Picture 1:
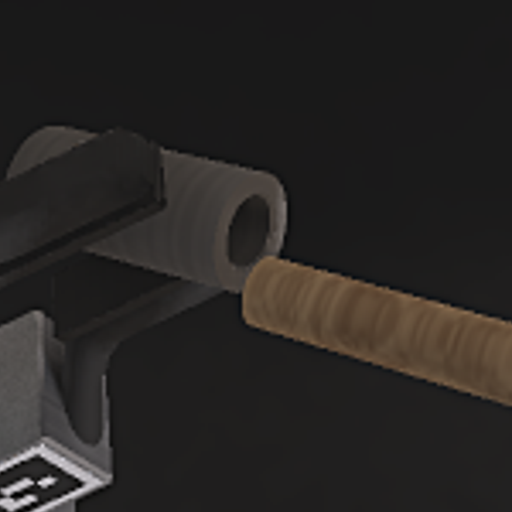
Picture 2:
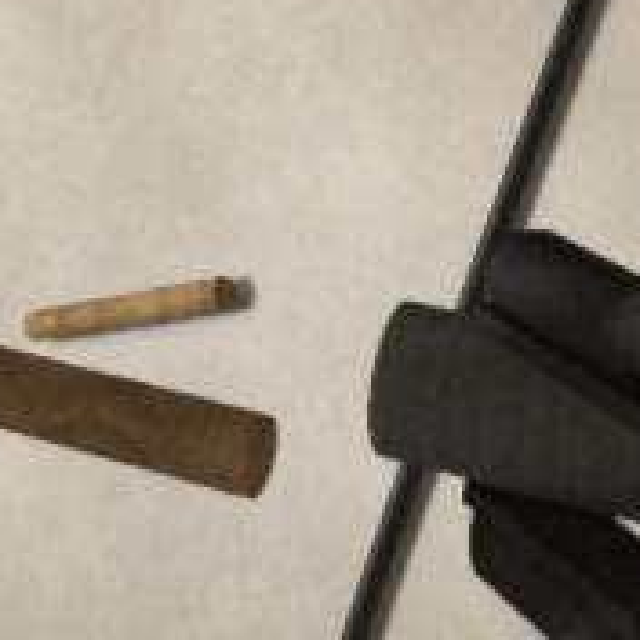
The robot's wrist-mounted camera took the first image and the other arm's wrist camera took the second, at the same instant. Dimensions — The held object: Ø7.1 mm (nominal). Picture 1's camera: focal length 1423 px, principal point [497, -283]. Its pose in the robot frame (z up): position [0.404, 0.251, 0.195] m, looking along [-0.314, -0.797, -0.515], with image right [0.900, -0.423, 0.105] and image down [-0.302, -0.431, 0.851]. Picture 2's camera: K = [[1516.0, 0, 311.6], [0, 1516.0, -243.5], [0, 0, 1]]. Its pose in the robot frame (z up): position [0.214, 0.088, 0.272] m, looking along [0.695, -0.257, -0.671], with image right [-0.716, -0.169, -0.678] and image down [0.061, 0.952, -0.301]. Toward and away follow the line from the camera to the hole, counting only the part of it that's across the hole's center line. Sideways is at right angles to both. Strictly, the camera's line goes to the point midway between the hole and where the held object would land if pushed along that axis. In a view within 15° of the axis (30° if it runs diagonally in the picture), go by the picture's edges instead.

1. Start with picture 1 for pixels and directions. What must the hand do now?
Move the held object 5.6 mm toward the top of the picture and 8.2 mm further from the camera. Then slide it straight in.
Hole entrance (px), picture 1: [251, 232]
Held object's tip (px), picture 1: [262, 291]
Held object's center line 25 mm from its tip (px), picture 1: [463, 349]
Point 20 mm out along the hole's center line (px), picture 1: [395, 268]
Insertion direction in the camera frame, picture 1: [-0.88, -0.03, 0.48]
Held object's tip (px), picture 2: [261, 456]
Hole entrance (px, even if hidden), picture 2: [395, 377]
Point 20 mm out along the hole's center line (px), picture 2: [200, 332]
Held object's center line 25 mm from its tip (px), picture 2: [24, 393]
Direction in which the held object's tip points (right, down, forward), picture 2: [0.92, 0.06, -0.40]
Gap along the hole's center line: 9.4 mm
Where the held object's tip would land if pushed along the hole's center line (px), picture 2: [359, 483]
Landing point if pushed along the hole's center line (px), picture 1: [194, 272]
